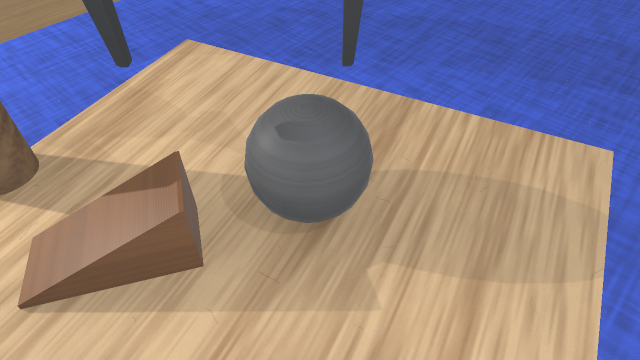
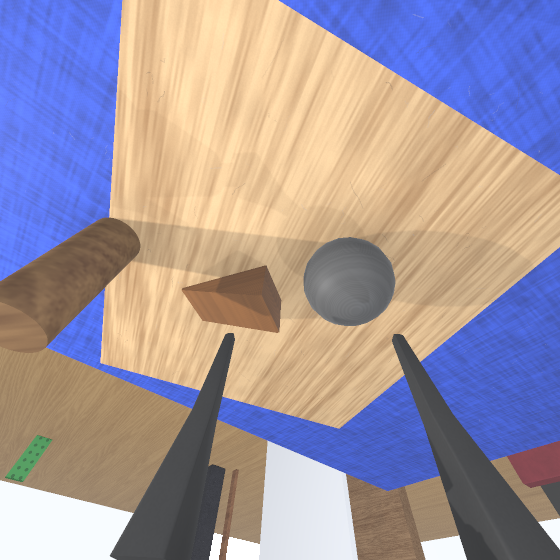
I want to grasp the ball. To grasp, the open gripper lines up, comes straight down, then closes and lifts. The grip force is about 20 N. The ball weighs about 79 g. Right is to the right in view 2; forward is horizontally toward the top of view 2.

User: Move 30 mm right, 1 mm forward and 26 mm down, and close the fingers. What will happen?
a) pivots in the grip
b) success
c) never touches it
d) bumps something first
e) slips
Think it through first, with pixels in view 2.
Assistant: Open fingertips: (288, 305) and (428, 305)
Their height above the table: 58 mm
Way in: clear.
The fingers overlap it by 5 mm from their tips.
They meet a corner or a slope.
That's too steep for friction to hold.
Answer: e
